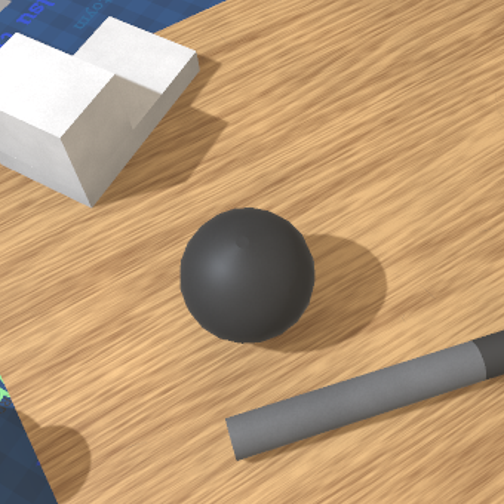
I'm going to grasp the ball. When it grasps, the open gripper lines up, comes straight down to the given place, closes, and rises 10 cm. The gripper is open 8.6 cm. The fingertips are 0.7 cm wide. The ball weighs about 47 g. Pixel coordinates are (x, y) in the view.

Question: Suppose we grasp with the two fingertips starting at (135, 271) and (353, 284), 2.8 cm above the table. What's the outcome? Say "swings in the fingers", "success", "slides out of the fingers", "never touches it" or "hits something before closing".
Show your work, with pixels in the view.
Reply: Way in: clear.
The fingers overlap it by 2.5 cm from their tips.
Width at the pads: 5.2 cm
Once gripped, the pads press on it about 10° from head-on.
Weight: about 47 g
Center of mass: (247, 275), 0.2 cm horizontally from the middle of where it's gripped
The pads can hold that.
Answer: success
